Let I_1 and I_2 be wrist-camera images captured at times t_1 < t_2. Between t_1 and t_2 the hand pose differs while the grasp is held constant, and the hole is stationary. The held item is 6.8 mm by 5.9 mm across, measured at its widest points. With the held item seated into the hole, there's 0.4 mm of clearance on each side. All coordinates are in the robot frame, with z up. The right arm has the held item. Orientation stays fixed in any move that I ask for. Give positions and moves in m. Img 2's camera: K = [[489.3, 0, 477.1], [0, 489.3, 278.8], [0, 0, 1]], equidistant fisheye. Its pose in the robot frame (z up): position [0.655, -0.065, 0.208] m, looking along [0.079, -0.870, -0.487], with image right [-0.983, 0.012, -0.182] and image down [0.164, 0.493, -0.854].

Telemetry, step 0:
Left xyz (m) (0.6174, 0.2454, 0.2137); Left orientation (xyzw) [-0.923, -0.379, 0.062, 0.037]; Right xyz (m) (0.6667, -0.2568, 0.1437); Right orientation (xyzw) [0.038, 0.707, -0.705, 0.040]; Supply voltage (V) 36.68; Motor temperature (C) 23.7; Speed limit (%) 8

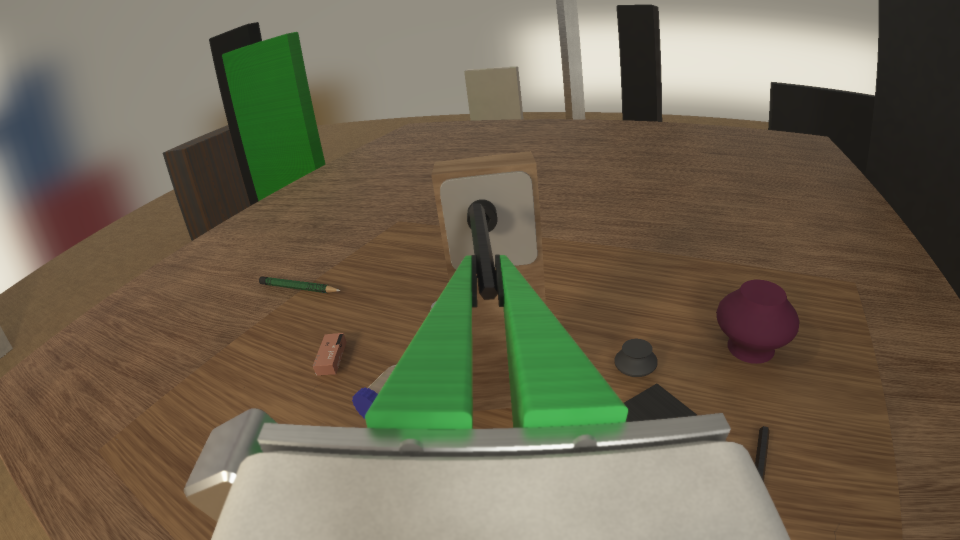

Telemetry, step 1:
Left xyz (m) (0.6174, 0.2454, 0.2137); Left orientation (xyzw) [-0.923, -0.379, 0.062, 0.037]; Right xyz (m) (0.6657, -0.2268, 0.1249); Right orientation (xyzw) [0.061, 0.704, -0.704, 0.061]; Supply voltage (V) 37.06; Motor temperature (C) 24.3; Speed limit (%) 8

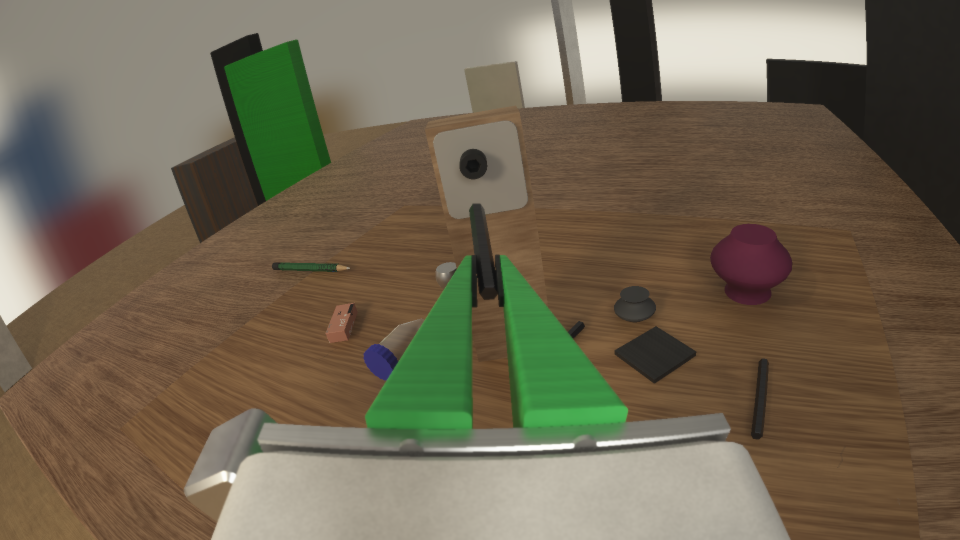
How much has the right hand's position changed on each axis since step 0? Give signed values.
(-0.0010, 0.0300, -0.0188)
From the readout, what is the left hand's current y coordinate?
0.2454
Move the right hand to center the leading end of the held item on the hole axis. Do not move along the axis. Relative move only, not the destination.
(-0.0001, 0.0000, 0.0071)
